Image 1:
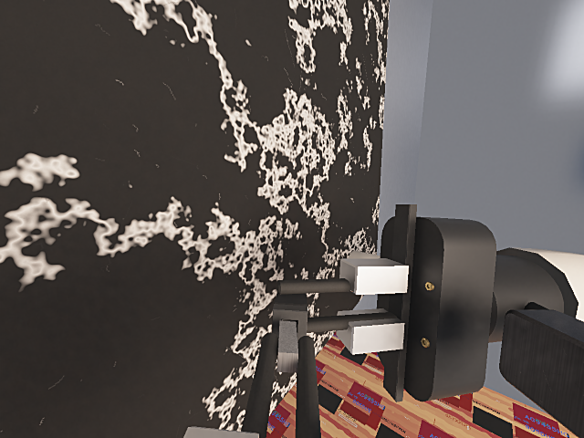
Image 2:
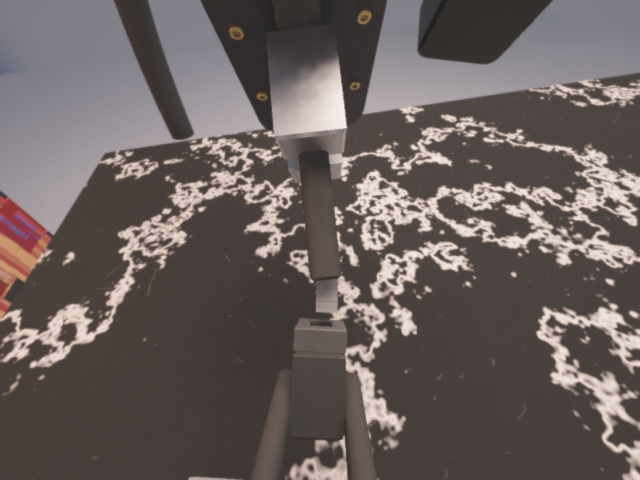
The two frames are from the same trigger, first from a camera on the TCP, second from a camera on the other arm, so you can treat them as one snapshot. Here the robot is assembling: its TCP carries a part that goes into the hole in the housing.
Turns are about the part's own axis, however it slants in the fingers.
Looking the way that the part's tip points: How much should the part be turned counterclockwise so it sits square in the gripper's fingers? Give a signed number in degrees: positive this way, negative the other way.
0
